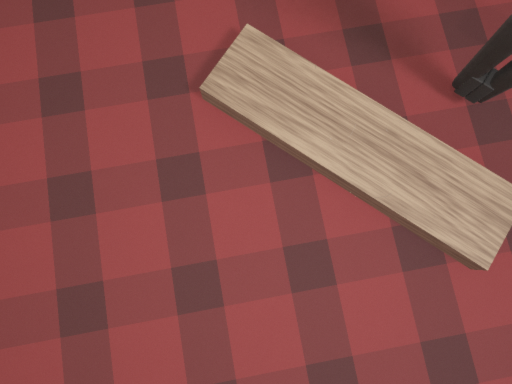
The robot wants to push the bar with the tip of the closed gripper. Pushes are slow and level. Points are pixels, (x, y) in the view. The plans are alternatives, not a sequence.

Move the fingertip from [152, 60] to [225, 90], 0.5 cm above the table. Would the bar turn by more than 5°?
No.

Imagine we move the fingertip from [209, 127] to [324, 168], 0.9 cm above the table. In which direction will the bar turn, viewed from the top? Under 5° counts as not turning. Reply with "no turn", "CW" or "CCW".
no turn

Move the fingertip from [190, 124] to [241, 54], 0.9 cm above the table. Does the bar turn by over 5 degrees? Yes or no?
Yes

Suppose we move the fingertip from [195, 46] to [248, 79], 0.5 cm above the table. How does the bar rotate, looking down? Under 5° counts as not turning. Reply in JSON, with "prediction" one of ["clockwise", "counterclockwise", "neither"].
{"prediction": "neither"}

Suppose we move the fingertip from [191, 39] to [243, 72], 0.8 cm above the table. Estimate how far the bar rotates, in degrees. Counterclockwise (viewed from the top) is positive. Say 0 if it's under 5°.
0

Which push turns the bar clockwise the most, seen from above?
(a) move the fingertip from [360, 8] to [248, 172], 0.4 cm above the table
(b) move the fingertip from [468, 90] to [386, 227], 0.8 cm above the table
(b)
